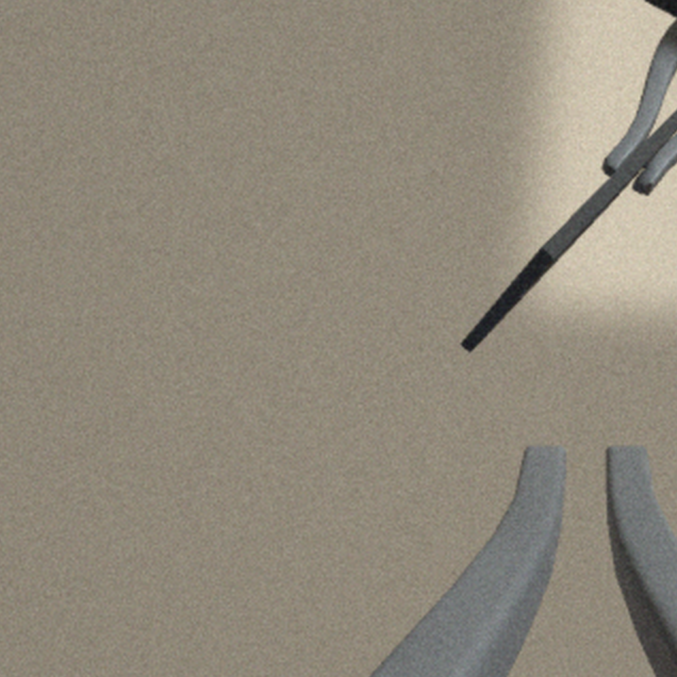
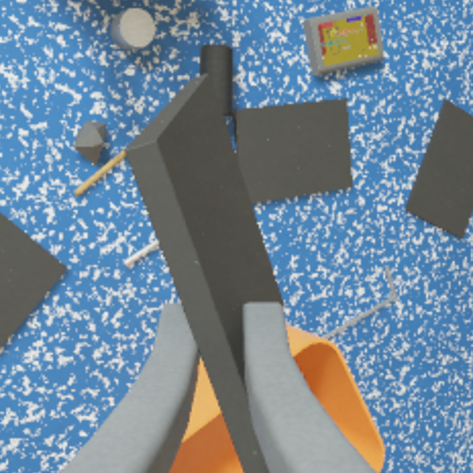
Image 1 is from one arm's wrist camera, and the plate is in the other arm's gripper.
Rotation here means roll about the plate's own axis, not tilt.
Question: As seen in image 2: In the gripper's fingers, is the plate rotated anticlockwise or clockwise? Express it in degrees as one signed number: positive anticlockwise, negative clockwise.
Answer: 18
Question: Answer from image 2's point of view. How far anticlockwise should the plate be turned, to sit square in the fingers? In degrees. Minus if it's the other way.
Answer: -18
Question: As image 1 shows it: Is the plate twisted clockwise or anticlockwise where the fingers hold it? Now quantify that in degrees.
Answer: 18° clockwise
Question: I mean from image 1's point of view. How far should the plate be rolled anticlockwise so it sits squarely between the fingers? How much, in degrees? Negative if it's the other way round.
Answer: 18
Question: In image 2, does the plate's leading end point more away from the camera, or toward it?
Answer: Away
